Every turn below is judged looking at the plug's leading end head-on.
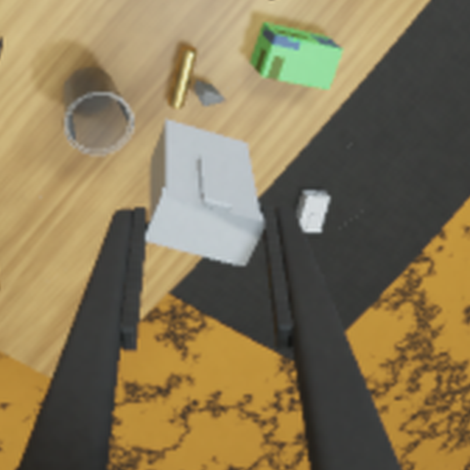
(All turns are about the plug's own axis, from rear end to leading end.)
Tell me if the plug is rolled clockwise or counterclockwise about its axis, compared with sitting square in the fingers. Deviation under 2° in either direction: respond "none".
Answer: counterclockwise
